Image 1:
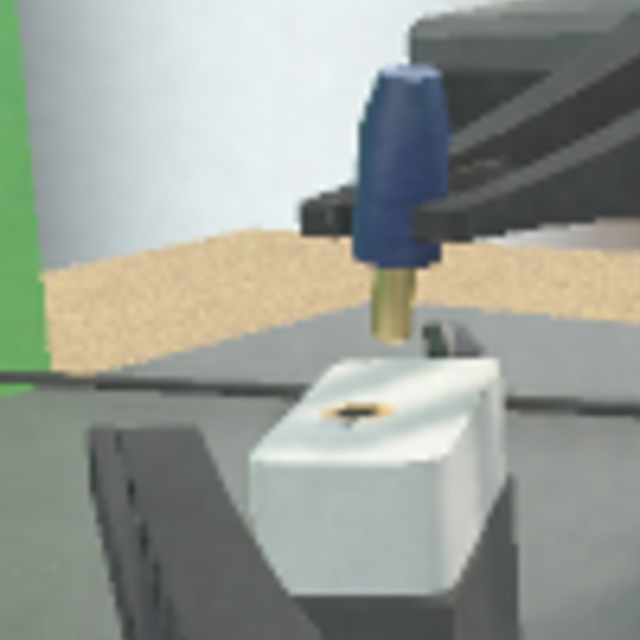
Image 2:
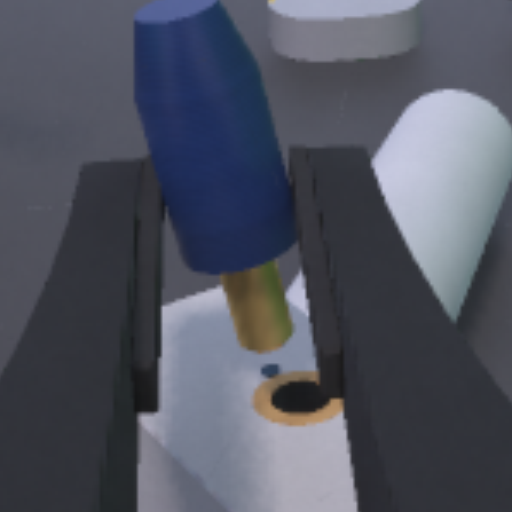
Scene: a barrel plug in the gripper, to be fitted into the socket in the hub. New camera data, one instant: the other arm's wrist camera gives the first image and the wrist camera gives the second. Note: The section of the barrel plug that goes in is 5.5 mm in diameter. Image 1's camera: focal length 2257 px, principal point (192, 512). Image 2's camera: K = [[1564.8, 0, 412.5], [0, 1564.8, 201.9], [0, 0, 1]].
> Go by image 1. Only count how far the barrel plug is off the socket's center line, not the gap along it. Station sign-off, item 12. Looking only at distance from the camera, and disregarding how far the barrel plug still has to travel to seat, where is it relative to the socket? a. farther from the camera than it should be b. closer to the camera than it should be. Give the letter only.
a
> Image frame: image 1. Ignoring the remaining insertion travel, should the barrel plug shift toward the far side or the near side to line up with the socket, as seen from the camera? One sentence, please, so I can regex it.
It should shift toward the near side.
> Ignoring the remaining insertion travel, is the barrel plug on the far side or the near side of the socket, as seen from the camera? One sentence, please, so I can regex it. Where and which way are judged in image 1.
It is on the far side.
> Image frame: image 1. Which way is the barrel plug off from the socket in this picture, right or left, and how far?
Right, 4.8 mm
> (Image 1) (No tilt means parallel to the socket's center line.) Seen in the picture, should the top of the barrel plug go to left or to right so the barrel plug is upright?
left
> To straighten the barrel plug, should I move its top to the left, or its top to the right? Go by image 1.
Top to the left
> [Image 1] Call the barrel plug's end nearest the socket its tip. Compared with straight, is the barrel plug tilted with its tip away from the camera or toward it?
It's tilted with its tip away from the camera.
